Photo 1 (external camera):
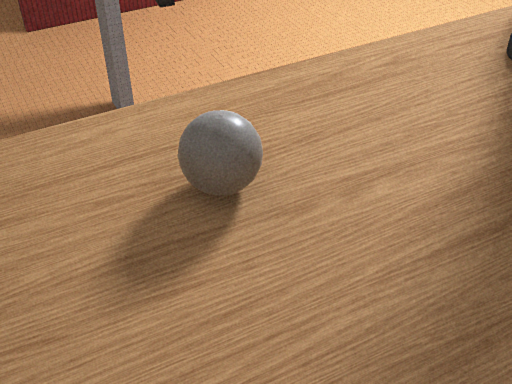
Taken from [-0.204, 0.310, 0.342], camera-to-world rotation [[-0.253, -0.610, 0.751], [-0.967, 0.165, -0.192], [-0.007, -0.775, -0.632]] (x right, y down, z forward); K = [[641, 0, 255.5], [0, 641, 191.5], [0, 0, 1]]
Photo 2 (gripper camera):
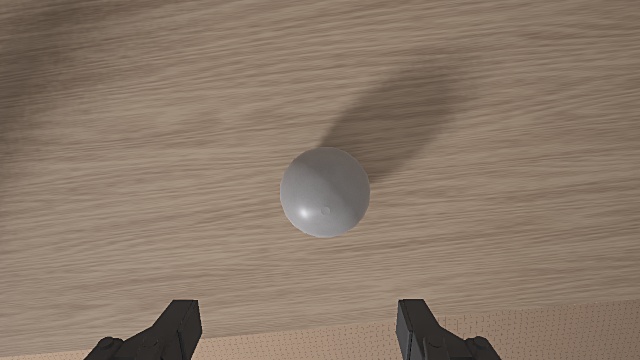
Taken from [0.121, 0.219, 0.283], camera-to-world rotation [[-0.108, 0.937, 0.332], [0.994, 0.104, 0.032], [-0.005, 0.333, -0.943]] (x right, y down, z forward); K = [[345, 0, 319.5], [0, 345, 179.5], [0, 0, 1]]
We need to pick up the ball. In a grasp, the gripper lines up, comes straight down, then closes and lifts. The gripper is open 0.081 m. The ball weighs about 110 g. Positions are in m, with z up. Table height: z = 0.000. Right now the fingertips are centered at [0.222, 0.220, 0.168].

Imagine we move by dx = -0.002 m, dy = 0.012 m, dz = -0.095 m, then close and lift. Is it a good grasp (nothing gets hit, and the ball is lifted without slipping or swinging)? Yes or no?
No

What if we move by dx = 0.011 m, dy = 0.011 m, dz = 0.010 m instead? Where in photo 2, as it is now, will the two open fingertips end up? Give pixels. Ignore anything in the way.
[220, 359] and [425, 358]

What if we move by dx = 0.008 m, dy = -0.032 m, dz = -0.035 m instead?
[160, 274] and [317, 273]

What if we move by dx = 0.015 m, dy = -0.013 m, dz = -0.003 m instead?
[173, 335] and [359, 335]

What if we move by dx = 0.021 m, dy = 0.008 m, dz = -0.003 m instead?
[220, 352] and [404, 352]

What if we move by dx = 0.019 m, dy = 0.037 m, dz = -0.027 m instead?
[291, 314] and [451, 314]
